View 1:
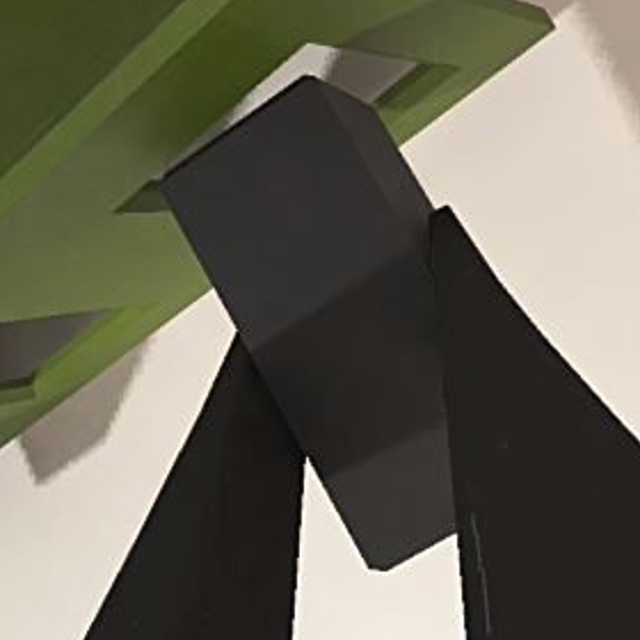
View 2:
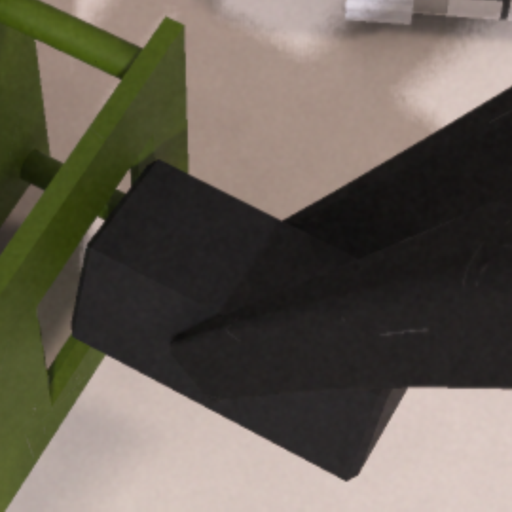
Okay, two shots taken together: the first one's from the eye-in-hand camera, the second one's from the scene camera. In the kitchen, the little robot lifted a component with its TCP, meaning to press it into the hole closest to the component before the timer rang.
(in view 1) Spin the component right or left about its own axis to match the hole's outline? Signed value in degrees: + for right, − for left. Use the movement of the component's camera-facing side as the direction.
-15
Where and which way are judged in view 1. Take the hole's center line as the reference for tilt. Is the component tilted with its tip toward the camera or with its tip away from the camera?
It's tilted 2° with its tip toward the camera.
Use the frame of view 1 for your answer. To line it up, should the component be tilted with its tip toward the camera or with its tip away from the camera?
Tilt it 2° with its tip away from the camera.
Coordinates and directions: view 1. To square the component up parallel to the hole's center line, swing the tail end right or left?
Left
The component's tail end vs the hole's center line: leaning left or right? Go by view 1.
Right
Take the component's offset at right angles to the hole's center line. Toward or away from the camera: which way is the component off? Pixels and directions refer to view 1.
Toward the camera
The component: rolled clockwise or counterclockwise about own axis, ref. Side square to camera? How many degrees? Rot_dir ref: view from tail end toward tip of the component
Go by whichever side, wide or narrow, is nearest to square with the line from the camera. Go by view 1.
16 deg counterclockwise
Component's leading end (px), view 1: (266, 136)
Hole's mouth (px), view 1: (294, 137)
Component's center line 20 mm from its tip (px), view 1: (364, 304)
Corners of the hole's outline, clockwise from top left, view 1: (136, 202), (308, 54), (441, 76), (283, 199)
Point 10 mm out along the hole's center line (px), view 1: (336, 216)
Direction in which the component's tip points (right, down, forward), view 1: [-0.49, -0.85, 0.19]
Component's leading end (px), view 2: (109, 244)
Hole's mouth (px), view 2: (101, 272)
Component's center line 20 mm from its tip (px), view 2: (241, 313)
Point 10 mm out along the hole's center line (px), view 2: (165, 304)
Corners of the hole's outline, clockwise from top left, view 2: (146, 152), (152, 245), (58, 389), (45, 303)
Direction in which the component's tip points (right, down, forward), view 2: [-0.87, -0.42, 0.25]
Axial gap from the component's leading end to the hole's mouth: 1 mm
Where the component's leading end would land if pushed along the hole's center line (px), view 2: (103, 242)
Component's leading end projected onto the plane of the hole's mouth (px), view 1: (263, 129)
